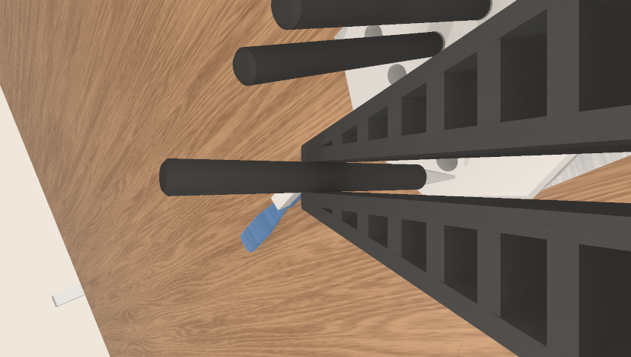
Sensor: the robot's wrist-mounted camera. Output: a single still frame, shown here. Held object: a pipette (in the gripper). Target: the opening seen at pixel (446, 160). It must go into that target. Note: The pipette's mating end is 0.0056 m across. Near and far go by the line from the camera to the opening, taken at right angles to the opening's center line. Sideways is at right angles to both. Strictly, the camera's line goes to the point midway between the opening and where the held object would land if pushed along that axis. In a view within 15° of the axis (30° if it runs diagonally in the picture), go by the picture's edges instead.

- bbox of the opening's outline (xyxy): [436, 148, 457, 171]
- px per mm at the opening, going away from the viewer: 2.5
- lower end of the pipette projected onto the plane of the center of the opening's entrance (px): [460, 173]
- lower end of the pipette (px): [454, 176]
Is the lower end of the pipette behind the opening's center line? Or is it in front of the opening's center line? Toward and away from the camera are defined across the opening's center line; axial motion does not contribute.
in front
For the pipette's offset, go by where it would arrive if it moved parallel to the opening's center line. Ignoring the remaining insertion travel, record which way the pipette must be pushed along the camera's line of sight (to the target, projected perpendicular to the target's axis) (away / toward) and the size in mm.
Away, 2.2 mm
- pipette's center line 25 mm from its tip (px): [402, 177]
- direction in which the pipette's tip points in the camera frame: [0.83, 0.00, 0.56]
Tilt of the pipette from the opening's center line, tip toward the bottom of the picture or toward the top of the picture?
down
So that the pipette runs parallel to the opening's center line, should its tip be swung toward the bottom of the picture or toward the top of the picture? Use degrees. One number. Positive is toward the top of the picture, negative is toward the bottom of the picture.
18
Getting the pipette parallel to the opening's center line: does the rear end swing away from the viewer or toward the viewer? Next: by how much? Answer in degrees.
1° toward
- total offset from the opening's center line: 6.6 mm
